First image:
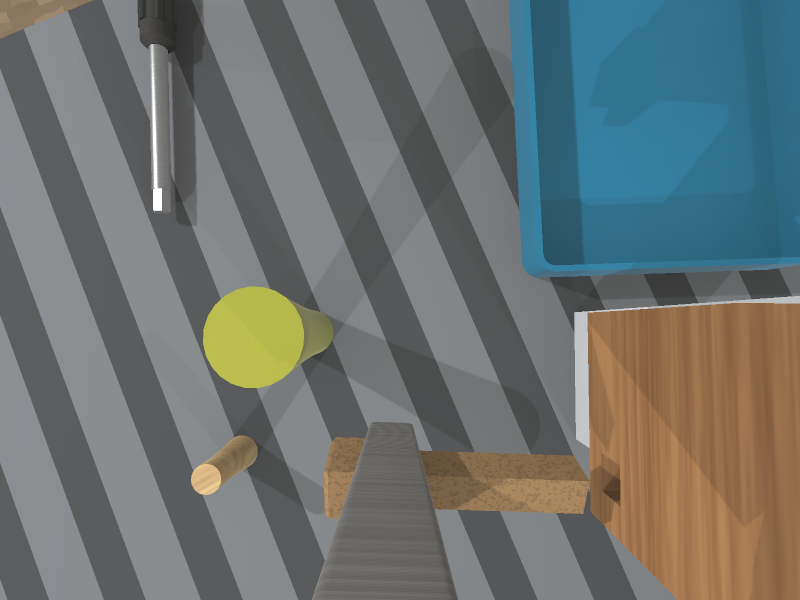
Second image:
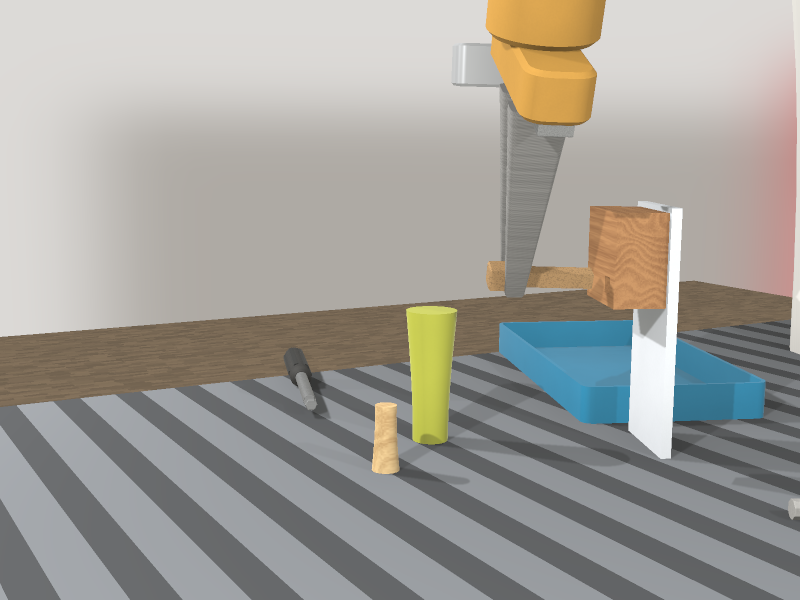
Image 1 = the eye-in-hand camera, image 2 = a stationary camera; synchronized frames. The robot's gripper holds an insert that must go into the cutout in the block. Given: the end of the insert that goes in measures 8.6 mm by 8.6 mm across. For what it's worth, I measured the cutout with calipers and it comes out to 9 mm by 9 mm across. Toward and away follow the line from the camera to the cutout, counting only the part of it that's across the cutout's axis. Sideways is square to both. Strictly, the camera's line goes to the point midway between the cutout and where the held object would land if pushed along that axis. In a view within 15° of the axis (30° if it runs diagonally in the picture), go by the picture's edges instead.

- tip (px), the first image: (578, 483)
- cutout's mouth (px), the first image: (610, 478)
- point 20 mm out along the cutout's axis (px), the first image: (525, 477)
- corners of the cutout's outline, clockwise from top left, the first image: (601, 453), (619, 465), (620, 506), (602, 490)
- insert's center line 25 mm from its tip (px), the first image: (468, 480)
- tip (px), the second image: (591, 278)
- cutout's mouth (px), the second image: (607, 284)
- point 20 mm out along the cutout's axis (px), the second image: (571, 285)
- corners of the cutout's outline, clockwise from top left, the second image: (605, 275), (610, 277), (609, 294), (604, 291)
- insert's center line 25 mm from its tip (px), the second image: (545, 277)
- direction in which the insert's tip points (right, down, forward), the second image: [1.00, 0.02, 0.08]
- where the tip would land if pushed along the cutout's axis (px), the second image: (607, 278)
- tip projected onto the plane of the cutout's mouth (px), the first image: (618, 484)

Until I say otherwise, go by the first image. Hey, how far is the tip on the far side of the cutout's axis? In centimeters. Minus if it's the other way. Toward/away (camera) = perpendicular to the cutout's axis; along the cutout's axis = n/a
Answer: -0.4

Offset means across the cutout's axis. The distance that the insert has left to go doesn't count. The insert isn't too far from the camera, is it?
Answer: No, it isn't.

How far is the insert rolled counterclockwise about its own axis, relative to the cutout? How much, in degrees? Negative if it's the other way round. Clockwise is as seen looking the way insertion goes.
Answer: -20

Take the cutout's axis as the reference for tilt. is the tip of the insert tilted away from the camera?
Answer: yes

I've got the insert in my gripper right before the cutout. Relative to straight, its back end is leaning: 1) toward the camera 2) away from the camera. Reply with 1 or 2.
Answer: 1
